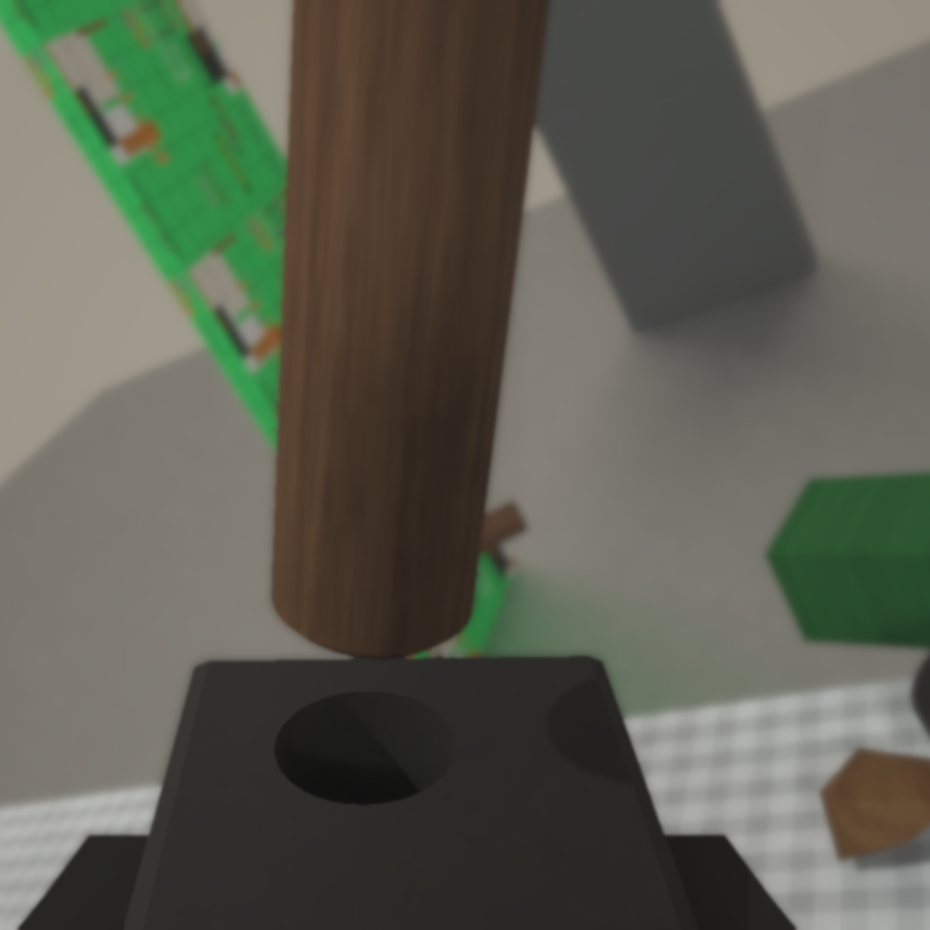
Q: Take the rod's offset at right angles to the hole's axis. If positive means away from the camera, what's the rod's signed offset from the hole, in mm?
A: -5.2 mm
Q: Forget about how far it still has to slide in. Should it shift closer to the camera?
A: No
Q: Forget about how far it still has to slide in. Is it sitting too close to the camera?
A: Yes
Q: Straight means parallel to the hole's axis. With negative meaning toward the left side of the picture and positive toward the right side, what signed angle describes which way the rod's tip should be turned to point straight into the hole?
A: +4°
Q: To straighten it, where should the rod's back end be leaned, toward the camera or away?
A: It should be leaned away from the camera.
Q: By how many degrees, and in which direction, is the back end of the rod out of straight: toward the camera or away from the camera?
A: 2°, toward the camera
